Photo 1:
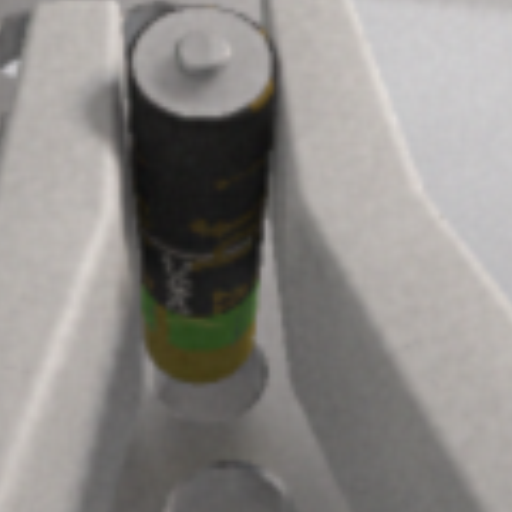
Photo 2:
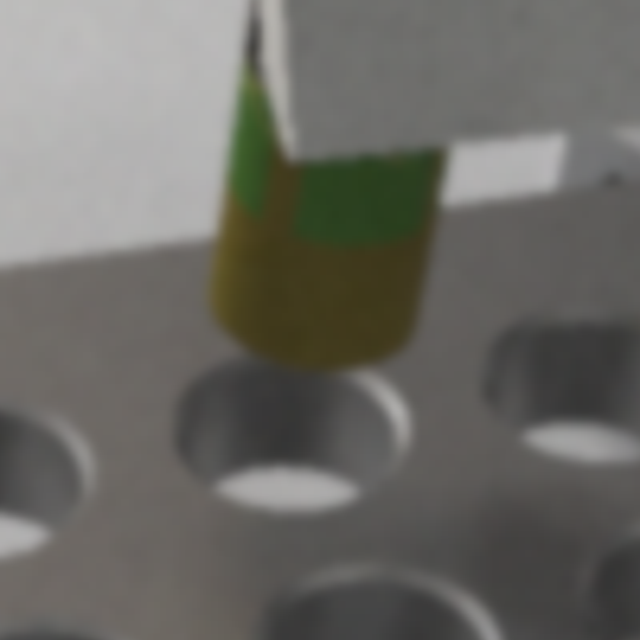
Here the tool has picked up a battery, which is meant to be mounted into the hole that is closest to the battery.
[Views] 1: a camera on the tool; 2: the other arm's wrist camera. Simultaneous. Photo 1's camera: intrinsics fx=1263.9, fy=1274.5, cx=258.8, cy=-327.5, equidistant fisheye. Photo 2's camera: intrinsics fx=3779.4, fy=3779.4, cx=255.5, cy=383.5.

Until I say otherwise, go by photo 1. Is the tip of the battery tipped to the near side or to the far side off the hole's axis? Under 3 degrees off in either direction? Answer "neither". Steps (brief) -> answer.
If it were straight, the battery would be seen about 31° from end-on
It's seen about 25° from end-on
Its tail end leans 31 - 25 = 6° to the near side, so its tip points to the far side
=> far side

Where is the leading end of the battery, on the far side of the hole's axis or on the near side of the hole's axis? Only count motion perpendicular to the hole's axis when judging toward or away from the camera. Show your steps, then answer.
Photo 1: tip at [198, 336], hole at [207, 371]
Photo 2: tip at [312, 311], hole at [290, 427]
Let g be the gap along the axis, d the offset away from photo 1's camera, and s the offset to the right in photo 1
s ≈ -0.7 mm
In photo 1 it looks 3.4 mm out along the axis: 0.49 g + 0.87 d = 3.4
In photo 2 it looks 5.8 mm out along the axis: 0.74 g - 0.13 d + 0.66 s = 5.8
Solving: g = 8.3 mm, d = -0.8 mm
=> near side

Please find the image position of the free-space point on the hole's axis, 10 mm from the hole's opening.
[205, 321]

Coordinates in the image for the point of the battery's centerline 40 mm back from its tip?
[201, 95]

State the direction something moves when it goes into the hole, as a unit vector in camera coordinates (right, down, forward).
[-0.01, 0.87, 0.49]

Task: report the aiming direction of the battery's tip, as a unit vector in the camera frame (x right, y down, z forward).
[-0.04, 0.82, 0.57]

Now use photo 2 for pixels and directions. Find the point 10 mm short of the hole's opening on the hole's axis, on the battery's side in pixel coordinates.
[297, 276]

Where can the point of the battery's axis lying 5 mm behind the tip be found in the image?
[325, 230]

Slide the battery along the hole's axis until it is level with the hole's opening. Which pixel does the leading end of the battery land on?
[305, 435]

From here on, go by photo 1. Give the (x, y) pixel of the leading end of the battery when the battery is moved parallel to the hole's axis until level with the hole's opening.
[200, 377]
